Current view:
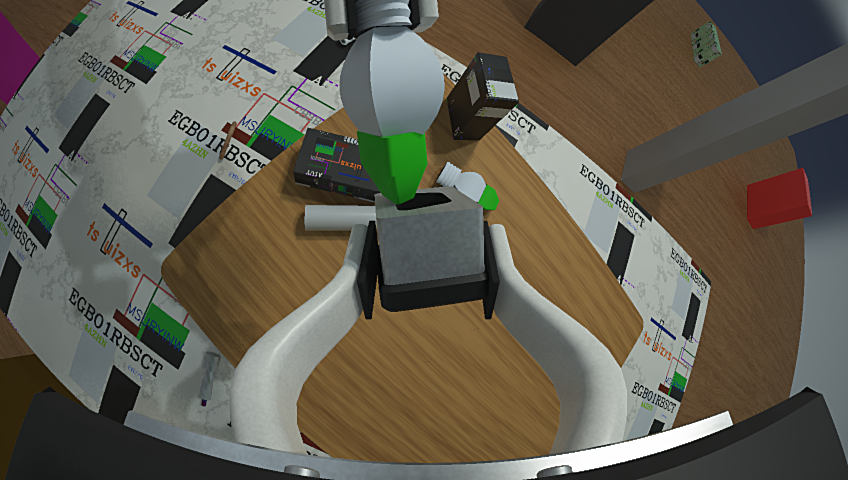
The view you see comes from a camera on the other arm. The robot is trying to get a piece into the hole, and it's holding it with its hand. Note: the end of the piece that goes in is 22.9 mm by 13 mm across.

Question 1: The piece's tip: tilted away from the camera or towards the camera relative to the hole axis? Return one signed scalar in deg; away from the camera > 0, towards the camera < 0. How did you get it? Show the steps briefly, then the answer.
If it were straight, the piece would be seen about 80° from end-on
It's seen about 71° from end-on
Its back end leans 80 - 71 = 9° towards the camera, so its tip points away from the camera
=> +9
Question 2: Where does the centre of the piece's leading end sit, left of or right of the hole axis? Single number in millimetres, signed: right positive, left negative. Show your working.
Tip at [399, 196], hole at [421, 199]
Gap along the axis ≈ 1.2 mm
Pushed straight in, it lands at [399, 201]
Its miss has a component of 21.5 px left
Scale that way ≈ 3.61 px/mm
Offset = 21.5 / 3.61 = 6.0 mm
=> -6.0
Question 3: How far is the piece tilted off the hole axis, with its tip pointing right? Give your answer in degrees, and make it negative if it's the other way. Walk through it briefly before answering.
Tip at [399, 196]
50 mm back along its center line: [379, 12]
If it were straight, that would be at [385, 19]
The difference has a component of 4.4 px left
At about 3.86 px/mm, that's 4.4 / 3.86 = 1.1 mm
Its back end leans asin(1.1 / 50) = 1° that way, so its tip points right
=> +1
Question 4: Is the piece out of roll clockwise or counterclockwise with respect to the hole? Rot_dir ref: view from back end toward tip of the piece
Counterclockwise
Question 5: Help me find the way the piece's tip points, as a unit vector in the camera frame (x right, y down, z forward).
[0.08, 0.89, 0.46]
